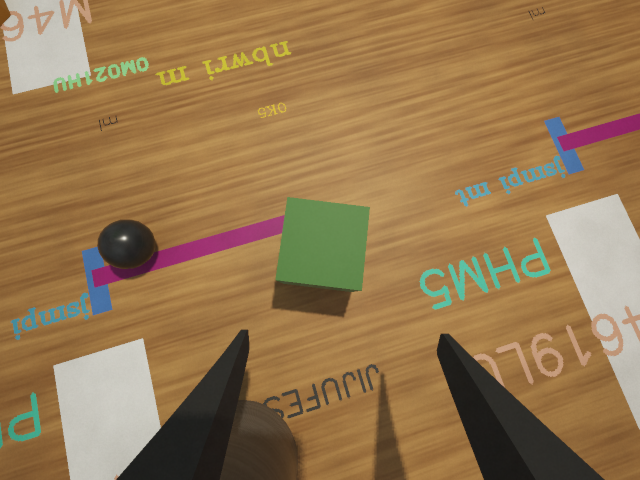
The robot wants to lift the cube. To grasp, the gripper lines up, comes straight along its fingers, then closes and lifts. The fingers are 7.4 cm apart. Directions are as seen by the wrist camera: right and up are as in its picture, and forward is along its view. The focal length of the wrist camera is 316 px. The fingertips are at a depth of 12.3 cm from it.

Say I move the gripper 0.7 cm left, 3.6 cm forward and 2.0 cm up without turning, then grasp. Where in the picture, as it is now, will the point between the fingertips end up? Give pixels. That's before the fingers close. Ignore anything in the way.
(325, 278)

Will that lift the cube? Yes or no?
No
